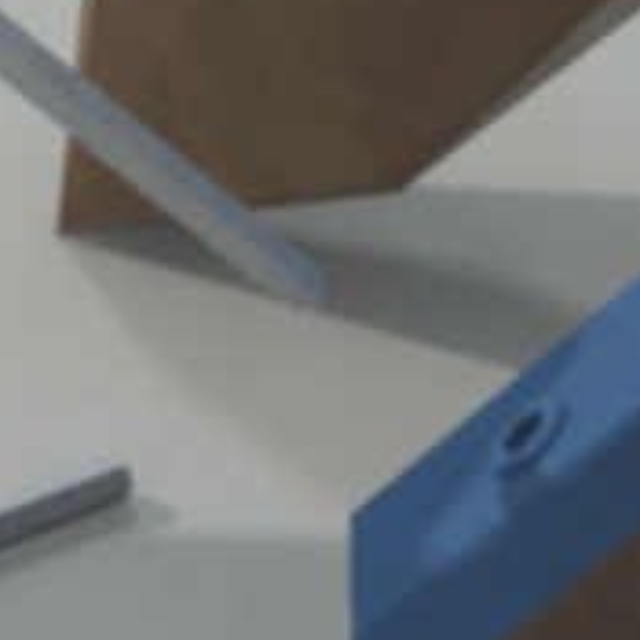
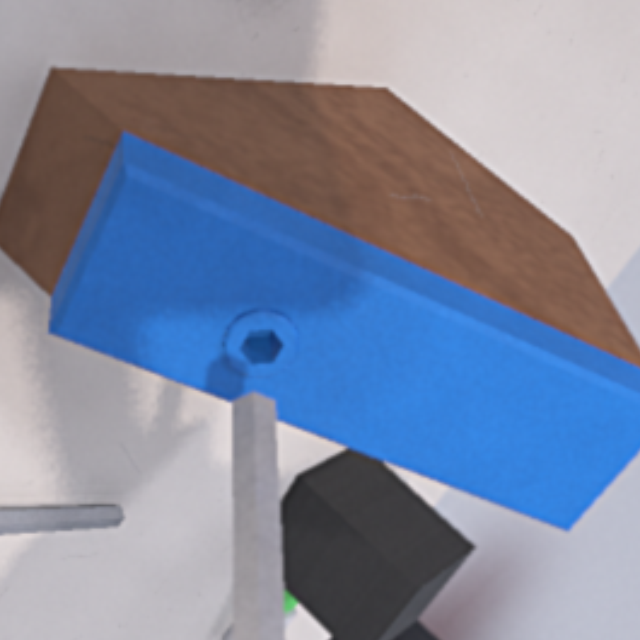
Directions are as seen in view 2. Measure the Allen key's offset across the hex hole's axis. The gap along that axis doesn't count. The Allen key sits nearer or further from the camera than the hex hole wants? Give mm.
Nearer, 7.3 mm.

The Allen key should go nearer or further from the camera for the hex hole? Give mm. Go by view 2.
Further, 7.3 mm.

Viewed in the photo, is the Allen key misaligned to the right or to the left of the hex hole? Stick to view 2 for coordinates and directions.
Left

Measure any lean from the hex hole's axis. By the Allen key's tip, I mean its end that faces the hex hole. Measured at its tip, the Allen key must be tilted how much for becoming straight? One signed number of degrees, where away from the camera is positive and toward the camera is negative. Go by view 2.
+8°

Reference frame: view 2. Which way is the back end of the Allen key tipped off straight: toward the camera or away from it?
The back end is tipped away from the camera.

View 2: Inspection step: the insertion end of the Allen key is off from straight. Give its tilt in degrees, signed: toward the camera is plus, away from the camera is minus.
8°

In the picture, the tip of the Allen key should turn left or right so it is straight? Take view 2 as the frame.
left
